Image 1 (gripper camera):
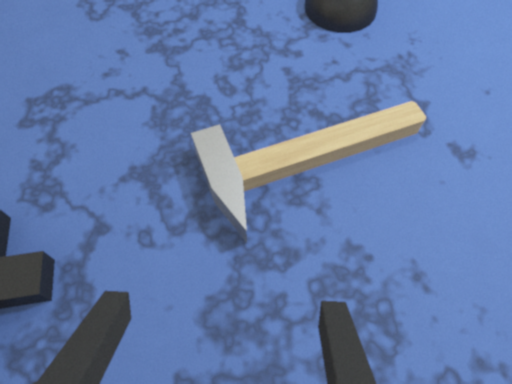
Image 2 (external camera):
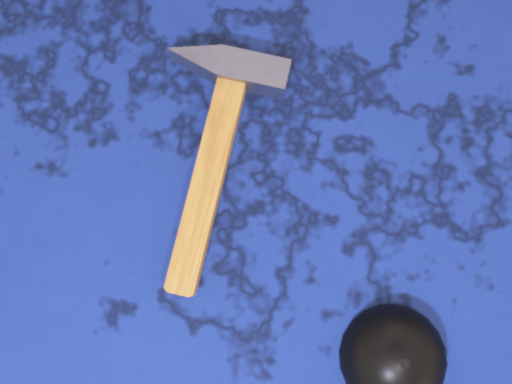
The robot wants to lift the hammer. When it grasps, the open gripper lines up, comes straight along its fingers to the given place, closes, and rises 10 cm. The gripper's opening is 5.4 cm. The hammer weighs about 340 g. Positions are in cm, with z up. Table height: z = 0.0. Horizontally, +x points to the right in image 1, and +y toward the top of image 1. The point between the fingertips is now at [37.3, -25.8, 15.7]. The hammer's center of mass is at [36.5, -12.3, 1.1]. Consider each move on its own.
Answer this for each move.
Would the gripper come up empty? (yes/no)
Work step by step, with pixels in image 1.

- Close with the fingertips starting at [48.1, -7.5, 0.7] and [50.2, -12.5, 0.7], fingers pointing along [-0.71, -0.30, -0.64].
Open fingertips: [376, 124] and [413, 176]
Their height above the table: 0.7 cm
Way in: a finger hits the hammer at [397, 105].
Answer: yes

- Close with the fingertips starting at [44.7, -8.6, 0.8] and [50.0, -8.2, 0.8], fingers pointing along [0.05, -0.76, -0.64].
Open fingertips: [336, 134] and [401, 130]
Their height above the table: 0.8 cm
Way in: a finger hits the hammer at [407, 105].
Answer: yes
